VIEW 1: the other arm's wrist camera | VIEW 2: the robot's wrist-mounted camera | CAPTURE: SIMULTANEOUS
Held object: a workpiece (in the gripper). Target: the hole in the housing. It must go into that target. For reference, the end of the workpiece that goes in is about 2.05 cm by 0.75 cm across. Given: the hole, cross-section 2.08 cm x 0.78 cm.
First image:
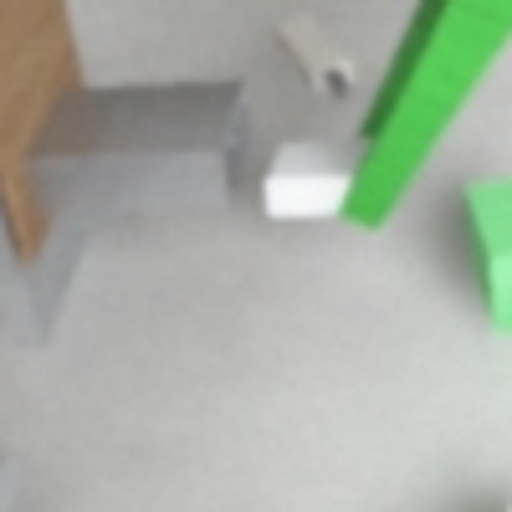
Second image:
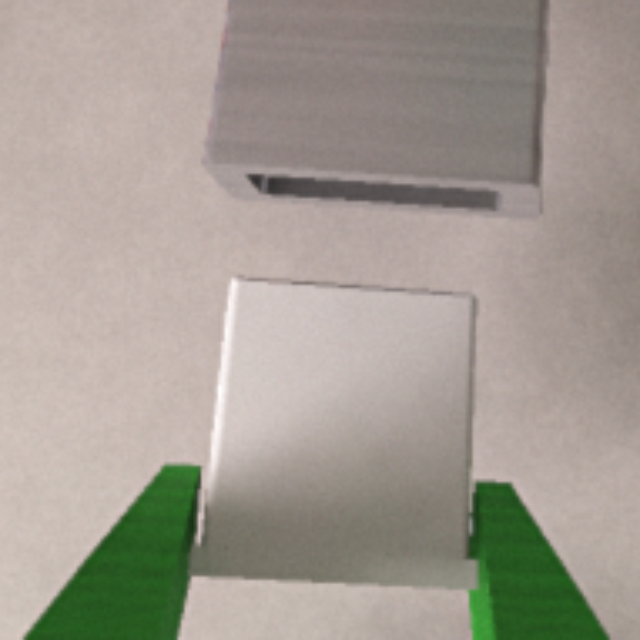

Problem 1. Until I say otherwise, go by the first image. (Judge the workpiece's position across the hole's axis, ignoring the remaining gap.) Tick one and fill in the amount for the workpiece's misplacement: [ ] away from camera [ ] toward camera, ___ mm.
Away from camera, 2 mm

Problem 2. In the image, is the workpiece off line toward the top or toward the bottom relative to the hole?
Toward the bottom

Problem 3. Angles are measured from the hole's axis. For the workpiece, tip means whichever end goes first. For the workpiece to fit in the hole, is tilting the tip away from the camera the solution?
Yes

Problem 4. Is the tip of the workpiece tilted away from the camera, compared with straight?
No
